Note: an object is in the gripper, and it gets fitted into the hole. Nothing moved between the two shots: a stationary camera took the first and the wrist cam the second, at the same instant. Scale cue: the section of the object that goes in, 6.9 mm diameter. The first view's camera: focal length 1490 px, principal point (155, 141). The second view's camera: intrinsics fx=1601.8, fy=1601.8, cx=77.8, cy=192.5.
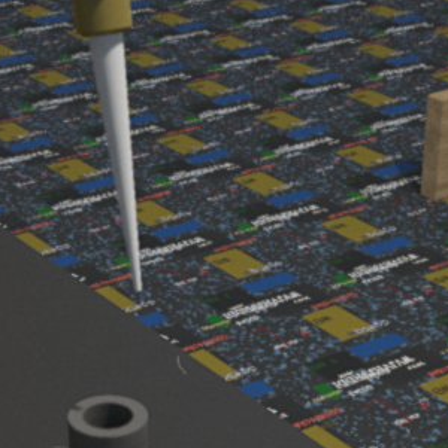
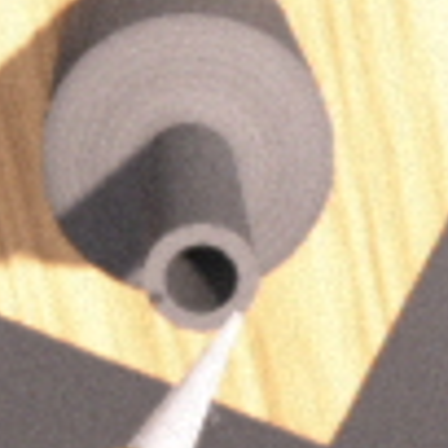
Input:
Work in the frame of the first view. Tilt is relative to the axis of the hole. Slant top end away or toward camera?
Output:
toward
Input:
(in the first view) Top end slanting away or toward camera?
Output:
away
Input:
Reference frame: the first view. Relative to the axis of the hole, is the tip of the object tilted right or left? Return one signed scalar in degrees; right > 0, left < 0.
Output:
7
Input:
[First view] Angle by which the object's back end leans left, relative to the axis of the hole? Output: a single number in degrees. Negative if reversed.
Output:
7
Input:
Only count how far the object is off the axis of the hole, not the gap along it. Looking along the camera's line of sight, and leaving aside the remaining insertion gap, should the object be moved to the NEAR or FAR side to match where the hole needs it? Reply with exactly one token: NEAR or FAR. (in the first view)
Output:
NEAR
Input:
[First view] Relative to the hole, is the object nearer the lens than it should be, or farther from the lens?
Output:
Farther
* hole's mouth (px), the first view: (107, 415)
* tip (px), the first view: (137, 290)
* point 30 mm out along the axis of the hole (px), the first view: (106, 285)
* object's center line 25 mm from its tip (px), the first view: (122, 169)
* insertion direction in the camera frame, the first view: [0.00, 0.94, 0.35]
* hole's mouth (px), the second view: (201, 279)
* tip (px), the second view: (234, 317)
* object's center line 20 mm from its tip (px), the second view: (202, 375)
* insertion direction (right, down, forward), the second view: [0.03, -0.31, 0.95]
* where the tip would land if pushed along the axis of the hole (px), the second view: (222, 241)
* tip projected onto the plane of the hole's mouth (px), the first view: (137, 411)
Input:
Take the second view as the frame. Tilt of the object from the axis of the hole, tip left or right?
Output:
right
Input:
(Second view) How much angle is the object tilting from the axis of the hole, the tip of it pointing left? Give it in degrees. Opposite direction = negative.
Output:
-13
